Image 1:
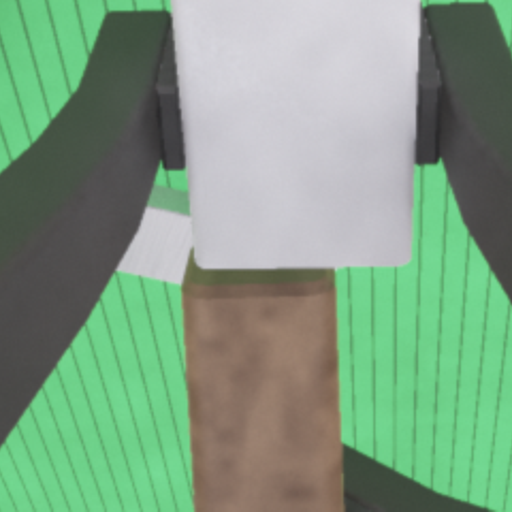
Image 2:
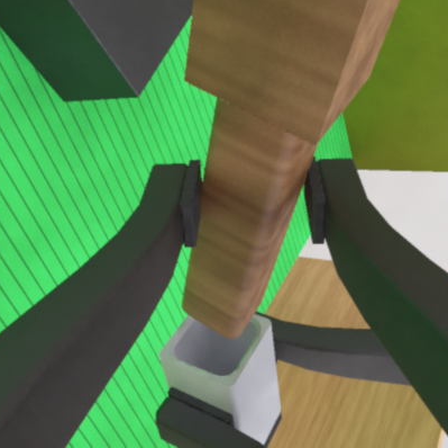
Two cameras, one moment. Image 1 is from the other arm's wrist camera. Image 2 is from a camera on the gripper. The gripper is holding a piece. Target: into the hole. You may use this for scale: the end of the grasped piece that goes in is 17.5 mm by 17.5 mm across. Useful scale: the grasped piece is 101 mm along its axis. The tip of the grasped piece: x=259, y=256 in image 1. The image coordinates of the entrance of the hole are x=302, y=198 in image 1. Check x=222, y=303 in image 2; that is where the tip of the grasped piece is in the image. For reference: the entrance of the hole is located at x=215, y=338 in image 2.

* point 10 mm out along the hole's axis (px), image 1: x=304, y=266
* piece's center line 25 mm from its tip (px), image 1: x=268, y=452
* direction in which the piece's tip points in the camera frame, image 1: [-0.04, -0.99, -0.16]
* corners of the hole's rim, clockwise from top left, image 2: x=204, y=303, x=262, y=323, x=228, y=378, x=167, y=352
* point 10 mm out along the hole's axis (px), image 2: x=210, y=312
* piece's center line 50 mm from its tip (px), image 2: x=258, y=166
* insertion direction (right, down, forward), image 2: [0.11, 0.81, 0.57]
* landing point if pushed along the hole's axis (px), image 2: x=225, y=324
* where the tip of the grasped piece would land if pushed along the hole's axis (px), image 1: x=256, y=200

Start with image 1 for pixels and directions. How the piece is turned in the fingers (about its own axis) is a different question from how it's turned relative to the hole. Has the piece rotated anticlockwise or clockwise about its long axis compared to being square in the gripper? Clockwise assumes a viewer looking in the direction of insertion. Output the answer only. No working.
clockwise

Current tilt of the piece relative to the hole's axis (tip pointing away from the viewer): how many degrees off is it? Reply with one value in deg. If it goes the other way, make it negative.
19

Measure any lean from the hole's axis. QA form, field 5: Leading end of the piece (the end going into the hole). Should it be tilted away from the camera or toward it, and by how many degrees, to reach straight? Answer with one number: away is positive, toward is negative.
-19°

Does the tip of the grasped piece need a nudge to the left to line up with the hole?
no

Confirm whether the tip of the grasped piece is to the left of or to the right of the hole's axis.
left

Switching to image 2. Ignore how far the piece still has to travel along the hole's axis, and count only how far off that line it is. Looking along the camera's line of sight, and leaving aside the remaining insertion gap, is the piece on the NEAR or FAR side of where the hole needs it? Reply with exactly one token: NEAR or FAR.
FAR

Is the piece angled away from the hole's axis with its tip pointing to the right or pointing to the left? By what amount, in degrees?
left, 14°

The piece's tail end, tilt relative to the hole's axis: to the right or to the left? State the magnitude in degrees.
right, 14°
